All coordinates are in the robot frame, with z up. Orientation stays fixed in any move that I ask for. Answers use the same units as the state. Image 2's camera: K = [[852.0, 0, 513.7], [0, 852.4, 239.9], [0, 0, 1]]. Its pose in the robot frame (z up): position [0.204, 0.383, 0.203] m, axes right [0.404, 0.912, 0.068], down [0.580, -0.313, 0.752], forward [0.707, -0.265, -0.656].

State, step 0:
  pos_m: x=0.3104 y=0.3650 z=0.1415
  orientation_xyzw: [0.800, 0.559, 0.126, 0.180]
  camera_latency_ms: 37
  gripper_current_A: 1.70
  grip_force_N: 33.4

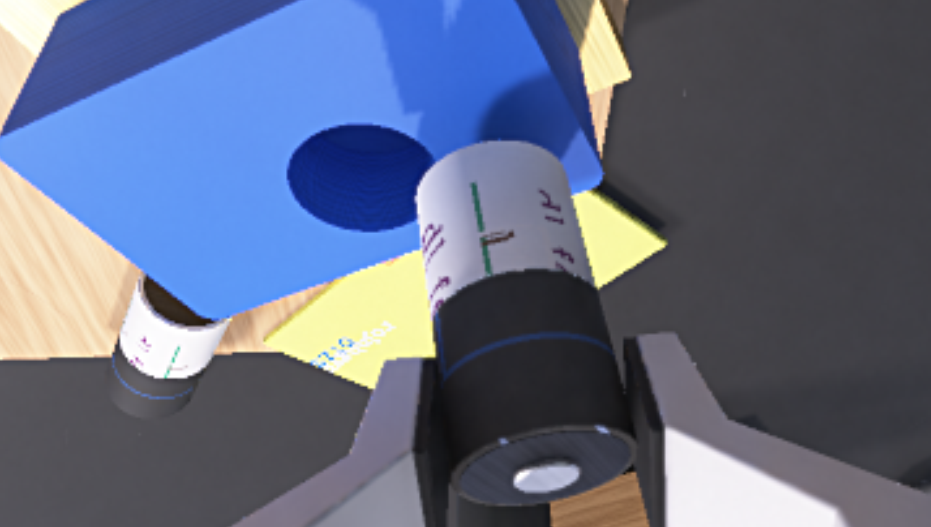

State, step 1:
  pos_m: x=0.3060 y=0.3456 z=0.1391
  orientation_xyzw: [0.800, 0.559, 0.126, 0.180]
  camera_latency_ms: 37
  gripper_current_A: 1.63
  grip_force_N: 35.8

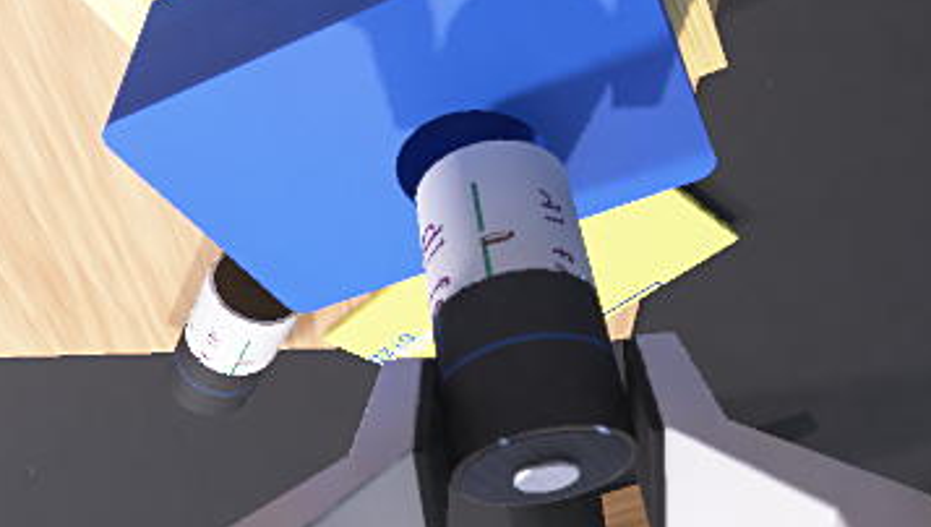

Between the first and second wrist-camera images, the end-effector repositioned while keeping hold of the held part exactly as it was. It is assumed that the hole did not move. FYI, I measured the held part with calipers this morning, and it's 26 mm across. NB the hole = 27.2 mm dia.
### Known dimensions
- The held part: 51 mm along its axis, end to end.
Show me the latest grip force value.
35.8 N

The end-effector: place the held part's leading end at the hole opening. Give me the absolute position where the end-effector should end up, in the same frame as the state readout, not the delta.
x=0.3049 y=0.3429 z=0.1333

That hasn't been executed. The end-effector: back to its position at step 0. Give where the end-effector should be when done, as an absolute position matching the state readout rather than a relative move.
x=0.3104 y=0.3650 z=0.1415
